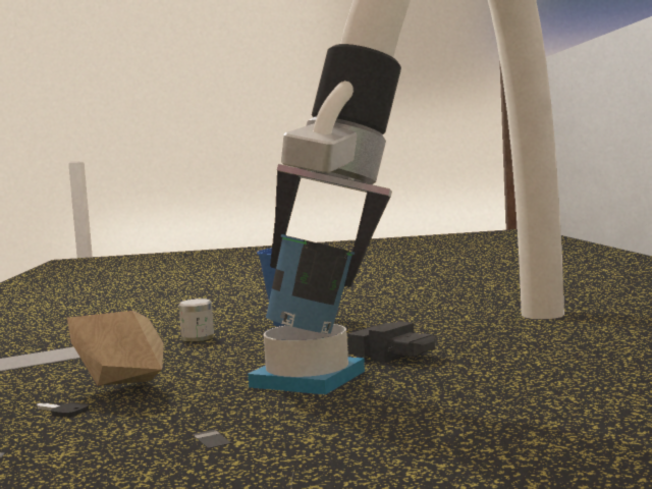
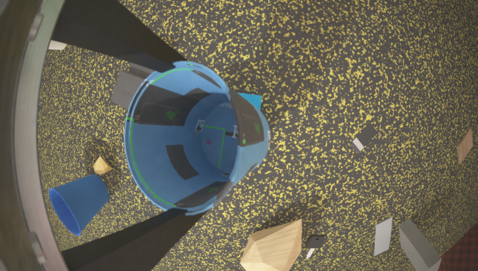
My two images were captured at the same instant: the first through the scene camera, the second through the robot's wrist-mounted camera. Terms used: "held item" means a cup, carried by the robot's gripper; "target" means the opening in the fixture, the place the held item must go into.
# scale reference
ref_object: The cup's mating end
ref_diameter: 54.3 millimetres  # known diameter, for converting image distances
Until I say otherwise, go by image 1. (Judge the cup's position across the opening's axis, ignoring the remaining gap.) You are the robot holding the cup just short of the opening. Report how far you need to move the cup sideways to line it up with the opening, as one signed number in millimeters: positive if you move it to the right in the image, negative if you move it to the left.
+4.9 mm

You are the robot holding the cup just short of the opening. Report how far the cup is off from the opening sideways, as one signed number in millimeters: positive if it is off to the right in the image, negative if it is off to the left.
-4.9 mm

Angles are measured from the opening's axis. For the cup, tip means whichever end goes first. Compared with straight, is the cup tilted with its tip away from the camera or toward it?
It's tilted with its tip toward the camera.

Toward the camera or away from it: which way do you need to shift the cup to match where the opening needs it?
Away

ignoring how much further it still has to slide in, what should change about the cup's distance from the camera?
make it farther

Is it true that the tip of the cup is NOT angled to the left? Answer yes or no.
no
